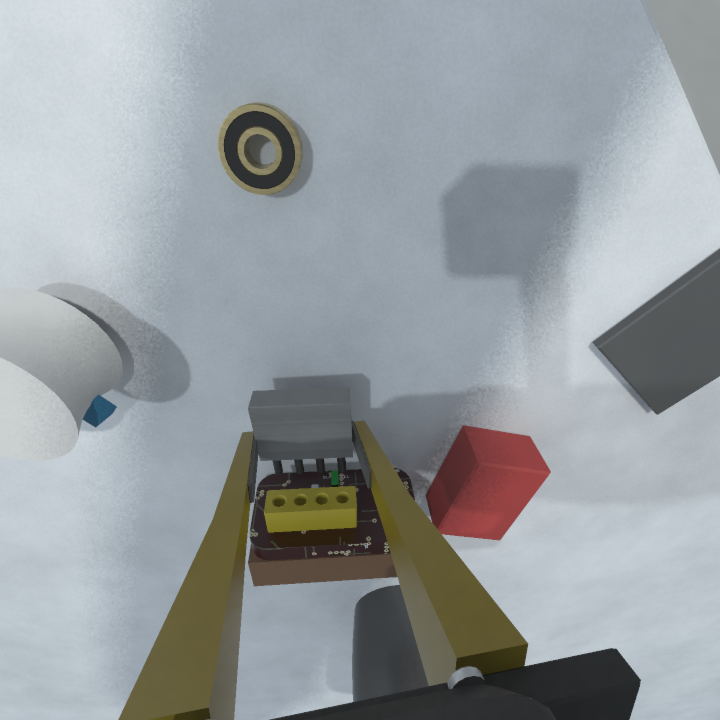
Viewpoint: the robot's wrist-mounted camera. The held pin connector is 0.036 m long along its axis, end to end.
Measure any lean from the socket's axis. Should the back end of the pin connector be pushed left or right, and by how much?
Right, 2°
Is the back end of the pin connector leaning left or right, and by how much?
Left, 2°
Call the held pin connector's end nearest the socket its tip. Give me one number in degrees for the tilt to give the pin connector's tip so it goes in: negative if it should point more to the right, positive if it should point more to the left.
+2°
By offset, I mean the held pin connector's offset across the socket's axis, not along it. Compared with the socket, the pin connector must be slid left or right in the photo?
Left
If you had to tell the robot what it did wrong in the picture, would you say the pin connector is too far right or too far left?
I'd say it's too far right.
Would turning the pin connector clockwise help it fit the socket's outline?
No.
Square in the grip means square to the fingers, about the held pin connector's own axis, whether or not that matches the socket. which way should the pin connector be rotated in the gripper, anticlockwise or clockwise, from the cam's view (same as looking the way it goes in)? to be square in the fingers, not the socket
anticlockwise
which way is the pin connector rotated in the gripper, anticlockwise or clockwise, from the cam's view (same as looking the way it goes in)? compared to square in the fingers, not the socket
clockwise
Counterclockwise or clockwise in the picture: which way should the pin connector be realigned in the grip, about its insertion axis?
counterclockwise
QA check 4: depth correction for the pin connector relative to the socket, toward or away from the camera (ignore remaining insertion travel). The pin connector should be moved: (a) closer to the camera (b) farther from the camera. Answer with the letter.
a
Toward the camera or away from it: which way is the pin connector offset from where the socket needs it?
Away
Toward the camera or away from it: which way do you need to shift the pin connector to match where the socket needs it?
Toward
